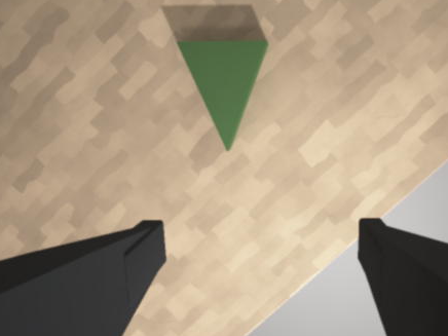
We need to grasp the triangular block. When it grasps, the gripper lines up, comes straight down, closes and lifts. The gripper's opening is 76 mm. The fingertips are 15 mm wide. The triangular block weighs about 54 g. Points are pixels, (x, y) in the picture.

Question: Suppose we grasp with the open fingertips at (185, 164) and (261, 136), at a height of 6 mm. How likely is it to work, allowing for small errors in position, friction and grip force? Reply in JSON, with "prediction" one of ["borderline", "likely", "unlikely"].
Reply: {"prediction": "borderline"}
